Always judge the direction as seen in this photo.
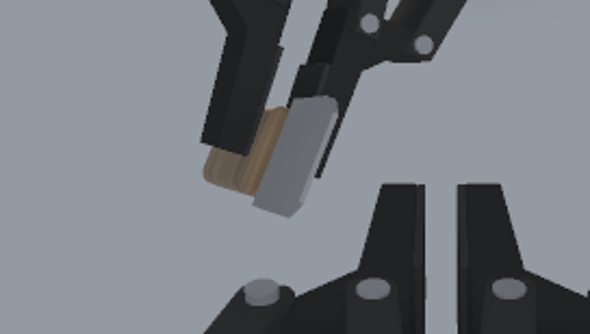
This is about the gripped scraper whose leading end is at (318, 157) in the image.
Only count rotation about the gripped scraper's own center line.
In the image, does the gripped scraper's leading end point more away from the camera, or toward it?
Toward
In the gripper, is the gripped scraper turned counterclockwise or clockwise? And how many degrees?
4.3° clockwise
